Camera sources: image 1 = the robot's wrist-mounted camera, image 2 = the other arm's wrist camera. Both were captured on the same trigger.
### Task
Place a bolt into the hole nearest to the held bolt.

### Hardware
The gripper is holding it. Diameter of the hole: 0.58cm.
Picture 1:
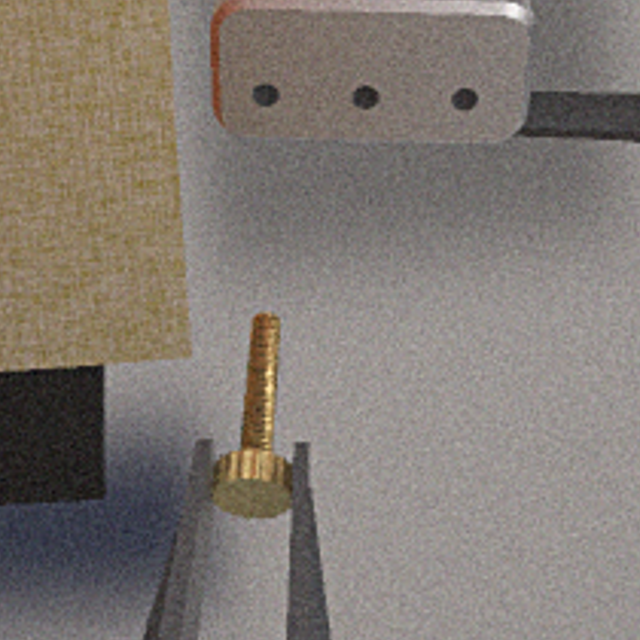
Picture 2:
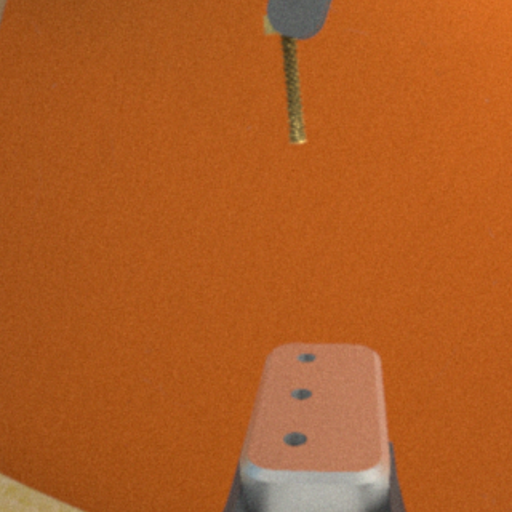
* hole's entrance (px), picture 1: (265, 95)
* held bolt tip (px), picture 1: (266, 320)
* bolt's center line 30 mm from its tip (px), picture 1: (254, 476)
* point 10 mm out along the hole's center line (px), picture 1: (263, 122)
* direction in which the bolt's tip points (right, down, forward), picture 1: [0.03, -0.60, 0.80]
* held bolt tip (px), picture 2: (298, 142)
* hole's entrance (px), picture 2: (306, 357)
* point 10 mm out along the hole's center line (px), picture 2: (305, 328)
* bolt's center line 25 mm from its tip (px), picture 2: (289, 47)
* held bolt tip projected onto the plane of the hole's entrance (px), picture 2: (300, 362)
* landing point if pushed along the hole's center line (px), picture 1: (281, 101)
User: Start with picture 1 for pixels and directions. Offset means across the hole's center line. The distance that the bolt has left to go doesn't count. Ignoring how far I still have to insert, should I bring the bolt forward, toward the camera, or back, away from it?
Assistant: I should bring it forward.
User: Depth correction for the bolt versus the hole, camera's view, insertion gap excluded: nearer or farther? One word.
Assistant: nearer
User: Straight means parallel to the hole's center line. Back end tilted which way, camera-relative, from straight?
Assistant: Away from the camera.
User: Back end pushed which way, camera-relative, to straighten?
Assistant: Toward the camera.
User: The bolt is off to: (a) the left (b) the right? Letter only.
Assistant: b
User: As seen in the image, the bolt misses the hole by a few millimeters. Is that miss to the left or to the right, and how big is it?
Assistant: To the right, 3.3 mm
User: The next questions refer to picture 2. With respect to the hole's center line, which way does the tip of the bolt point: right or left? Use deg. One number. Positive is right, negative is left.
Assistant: 5
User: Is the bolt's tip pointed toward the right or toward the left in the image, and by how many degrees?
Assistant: Toward the right, 5°
